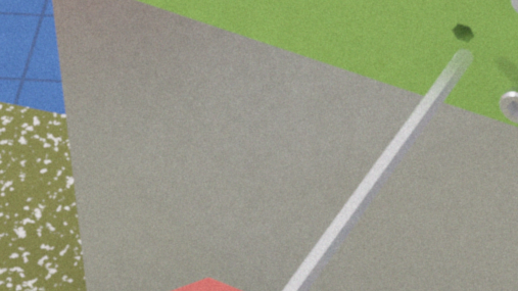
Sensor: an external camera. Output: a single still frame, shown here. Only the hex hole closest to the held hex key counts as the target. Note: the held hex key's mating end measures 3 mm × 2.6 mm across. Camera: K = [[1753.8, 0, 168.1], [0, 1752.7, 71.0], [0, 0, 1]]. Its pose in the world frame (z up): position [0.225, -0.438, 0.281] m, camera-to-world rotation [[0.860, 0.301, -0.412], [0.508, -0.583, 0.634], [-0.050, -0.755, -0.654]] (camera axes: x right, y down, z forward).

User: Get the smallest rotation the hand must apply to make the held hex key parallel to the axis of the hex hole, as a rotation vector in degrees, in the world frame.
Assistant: [-1, 0, 1]

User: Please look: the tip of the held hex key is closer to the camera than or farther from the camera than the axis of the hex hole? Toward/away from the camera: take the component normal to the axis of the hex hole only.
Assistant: Closer

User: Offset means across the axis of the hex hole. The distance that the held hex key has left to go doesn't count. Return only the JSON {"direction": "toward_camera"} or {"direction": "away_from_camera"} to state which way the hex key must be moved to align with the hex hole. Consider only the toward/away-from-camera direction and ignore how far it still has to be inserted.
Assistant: {"direction": "away_from_camera"}

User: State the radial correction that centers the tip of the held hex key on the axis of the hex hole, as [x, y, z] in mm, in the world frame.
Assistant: [-2.5, 0.0, 0.0]

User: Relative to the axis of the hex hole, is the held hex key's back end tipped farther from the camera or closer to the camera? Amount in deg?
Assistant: Farther, 1.3°

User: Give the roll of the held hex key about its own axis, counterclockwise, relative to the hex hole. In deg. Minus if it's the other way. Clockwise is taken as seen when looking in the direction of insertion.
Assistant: -0.2

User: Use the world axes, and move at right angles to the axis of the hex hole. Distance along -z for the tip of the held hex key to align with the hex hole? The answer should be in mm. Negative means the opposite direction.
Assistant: 0.0

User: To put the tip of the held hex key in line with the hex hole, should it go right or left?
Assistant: Left

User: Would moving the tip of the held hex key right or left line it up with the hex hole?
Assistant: Left

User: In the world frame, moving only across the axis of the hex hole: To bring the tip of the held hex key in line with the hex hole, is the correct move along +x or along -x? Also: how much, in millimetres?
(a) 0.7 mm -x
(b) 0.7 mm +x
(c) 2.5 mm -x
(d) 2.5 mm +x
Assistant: c

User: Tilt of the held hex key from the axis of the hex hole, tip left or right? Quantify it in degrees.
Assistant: Right, 0.8°
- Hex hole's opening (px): (463, 33)
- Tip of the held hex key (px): (465, 55)
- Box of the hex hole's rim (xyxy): [452, 24, 473, 43]
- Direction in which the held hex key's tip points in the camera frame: [0.53, -0.59, 0.61]
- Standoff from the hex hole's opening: 4.7 mm
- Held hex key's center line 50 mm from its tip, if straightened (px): (322, 261)
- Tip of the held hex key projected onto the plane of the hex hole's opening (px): (477, 38)
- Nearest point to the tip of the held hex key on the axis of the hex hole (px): (451, 50)
